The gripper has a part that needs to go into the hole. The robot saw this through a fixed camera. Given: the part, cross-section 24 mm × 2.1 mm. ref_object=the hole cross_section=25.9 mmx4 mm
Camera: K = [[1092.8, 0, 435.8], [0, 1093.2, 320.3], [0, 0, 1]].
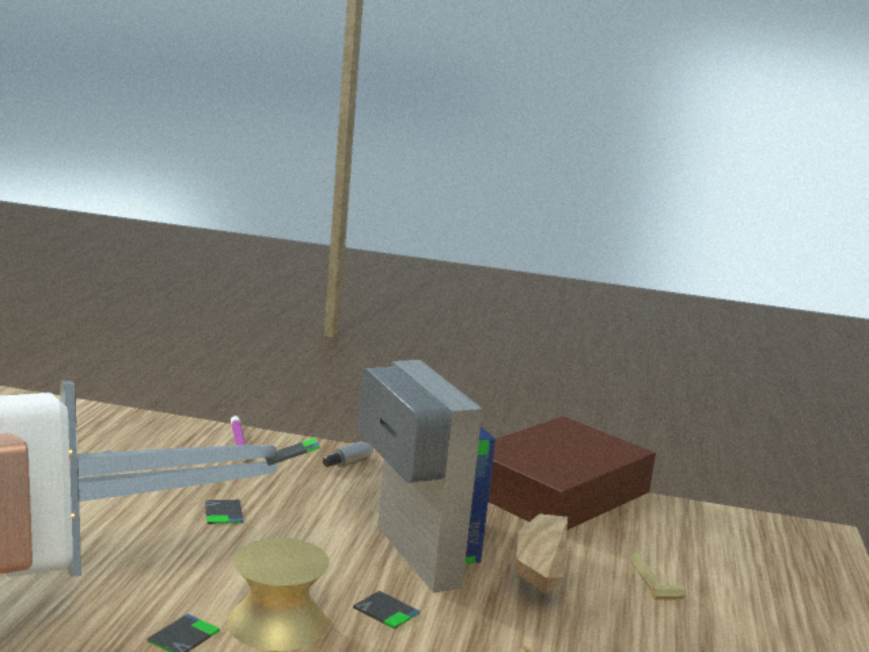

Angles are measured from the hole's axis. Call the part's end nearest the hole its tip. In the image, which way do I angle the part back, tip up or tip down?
Tip down
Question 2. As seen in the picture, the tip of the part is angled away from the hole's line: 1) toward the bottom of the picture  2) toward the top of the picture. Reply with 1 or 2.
2
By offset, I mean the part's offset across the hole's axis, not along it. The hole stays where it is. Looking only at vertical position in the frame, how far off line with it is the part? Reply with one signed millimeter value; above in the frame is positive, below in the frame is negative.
-5 mm
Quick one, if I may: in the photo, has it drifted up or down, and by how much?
Down, 5 mm
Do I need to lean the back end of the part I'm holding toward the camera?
Yes.
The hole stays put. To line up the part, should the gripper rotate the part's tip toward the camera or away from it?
Rotate the tip 15° away from the camera.
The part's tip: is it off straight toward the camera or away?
Toward, by 15°.
